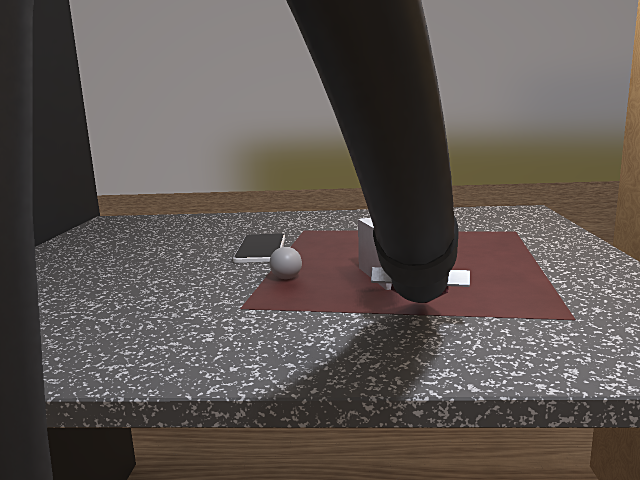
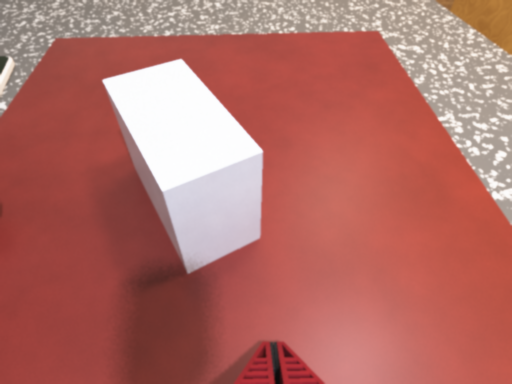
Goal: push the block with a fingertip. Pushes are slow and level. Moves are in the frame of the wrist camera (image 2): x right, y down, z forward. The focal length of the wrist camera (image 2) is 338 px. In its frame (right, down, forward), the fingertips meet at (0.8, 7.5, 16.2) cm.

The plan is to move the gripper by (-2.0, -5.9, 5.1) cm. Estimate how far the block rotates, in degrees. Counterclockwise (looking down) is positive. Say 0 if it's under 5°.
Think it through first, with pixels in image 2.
The push goes from (273, 349) to (237, 217).
In image 2, it goes mostly up.
The center of mass is at (184, 162). Projected to the push's height, it's at (191, 194).
The push's line passes right of the center of mass.
Pushing up, right of the center of mass, turns it counterclockwise.
Answer: 10

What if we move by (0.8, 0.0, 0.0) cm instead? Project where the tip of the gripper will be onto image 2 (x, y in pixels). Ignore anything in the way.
(289, 349)
